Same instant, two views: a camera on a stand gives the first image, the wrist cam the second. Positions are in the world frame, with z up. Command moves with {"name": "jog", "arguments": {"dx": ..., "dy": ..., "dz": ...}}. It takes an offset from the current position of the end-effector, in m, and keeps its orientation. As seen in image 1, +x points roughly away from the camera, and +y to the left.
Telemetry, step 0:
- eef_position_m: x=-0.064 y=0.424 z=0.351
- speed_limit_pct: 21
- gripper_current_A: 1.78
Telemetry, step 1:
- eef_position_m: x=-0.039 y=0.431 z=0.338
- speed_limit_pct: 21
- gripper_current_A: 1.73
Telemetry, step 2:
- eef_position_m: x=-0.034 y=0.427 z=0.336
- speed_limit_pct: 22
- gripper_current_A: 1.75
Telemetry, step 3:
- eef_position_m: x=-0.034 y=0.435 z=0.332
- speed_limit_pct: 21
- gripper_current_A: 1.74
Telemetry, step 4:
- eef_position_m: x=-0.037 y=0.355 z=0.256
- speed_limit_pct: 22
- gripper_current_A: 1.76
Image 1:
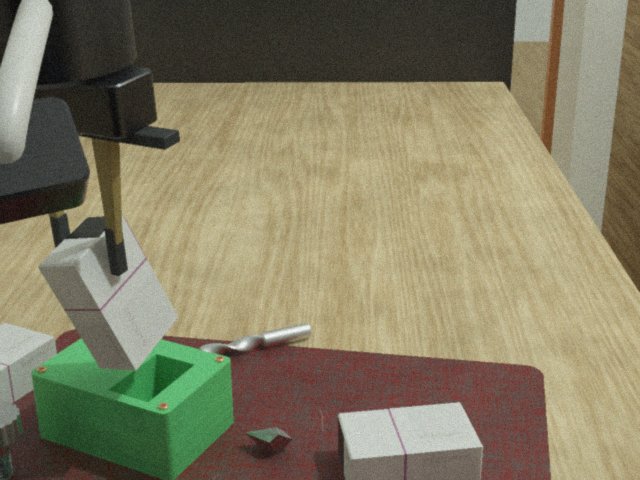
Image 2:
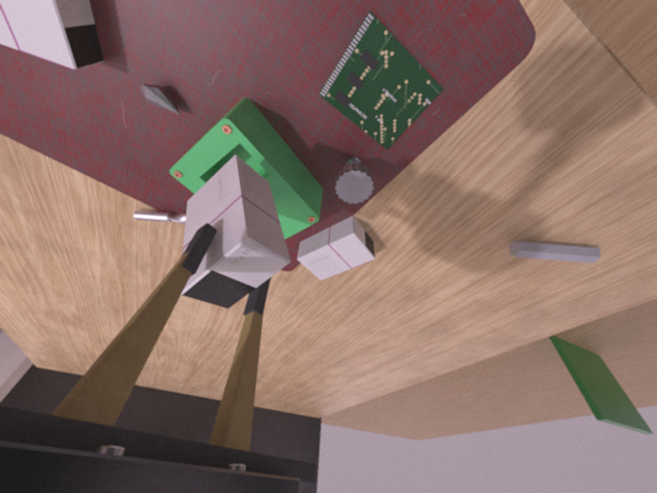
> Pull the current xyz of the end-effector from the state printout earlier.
x=-0.037 y=0.355 z=0.256
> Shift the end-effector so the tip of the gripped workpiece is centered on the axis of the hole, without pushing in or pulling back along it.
{"name": "jog", "arguments": {"dx": 0.007, "dy": -0.004, "dz": 0.000}}
